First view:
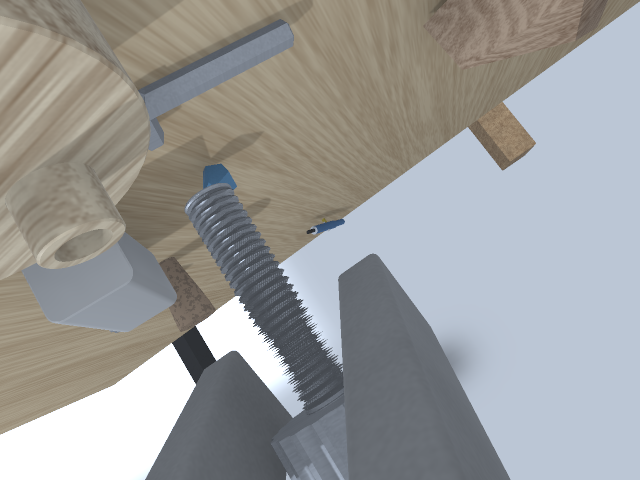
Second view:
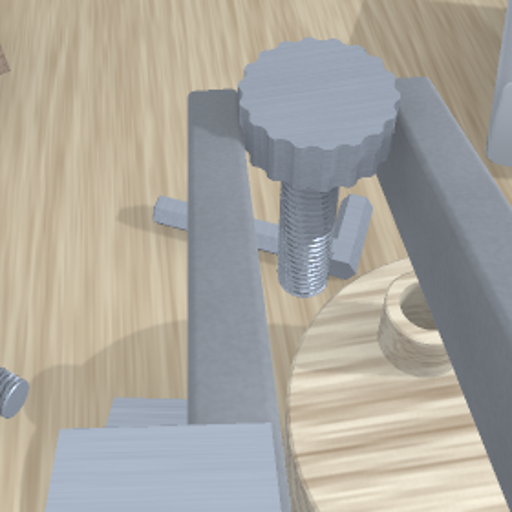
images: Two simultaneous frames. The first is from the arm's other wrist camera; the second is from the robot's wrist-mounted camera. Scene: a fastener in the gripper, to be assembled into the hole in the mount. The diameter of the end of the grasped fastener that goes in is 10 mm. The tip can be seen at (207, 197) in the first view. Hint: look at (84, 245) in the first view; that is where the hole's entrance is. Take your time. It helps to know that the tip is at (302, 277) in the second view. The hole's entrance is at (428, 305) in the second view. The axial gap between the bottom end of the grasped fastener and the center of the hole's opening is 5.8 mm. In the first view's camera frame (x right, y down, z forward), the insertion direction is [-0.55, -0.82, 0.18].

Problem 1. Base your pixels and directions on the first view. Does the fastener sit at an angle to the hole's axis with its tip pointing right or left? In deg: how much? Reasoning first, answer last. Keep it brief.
Tip at (207, 197)
30 mm back along its center line: (293, 337)
If it were straight, that would be at (295, 336)
The difference has a component of 2.8 px left
At about 5.78 px/mm, that's 2.8 / 5.78 = 0.5 mm
Its tail end leans asin(0.5 / 30) = 1° that way, so its tip points right
Answer: 1 degree right
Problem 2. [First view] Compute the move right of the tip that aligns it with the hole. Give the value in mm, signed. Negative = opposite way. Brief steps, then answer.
Tip at (207, 197), hole at (84, 245)
Gap along the axis ≈ 5.8 mm
Pushed straight in, it lands at (191, 173)
Its miss has a component of 129.3 px right
Scale that way ≈ 5.56 px/mm
Offset = 129.3 / 5.56 = 23.3 mm
Answer: -23.3
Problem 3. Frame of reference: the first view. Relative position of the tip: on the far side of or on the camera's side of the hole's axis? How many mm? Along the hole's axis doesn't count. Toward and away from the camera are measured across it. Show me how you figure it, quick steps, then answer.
The first view: tip at (207, 197), hole at (84, 245)
The second view: tip at (302, 277), hole at (428, 305)
Let g be the gap along the axis, d the offset away from the first view's camera, and s the offset to the right in the first view
s ≈ 23.2 mm
In the first view it looks 1.4 mm out along the axis: 0.92 g + 0.38 d - 0.05 s = 1.4
In the second view it looks -2.1 mm out along the axis: 0.56 g + 0.83 d + 0.03 s = -2.1
Solving: g = 5.8 mm, d = -7.3 mm
Answer: 7.3 mm to the camera's side
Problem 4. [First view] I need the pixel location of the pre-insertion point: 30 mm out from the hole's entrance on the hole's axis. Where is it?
(163, 385)
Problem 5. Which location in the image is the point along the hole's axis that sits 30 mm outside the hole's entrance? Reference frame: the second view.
(453, 208)
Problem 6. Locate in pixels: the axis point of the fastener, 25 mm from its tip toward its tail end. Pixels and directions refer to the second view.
(308, 198)
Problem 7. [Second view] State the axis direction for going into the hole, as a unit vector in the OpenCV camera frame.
[0.09, 0.71, 0.70]
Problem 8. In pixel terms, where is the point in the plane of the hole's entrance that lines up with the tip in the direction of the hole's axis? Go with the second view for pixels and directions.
(301, 293)
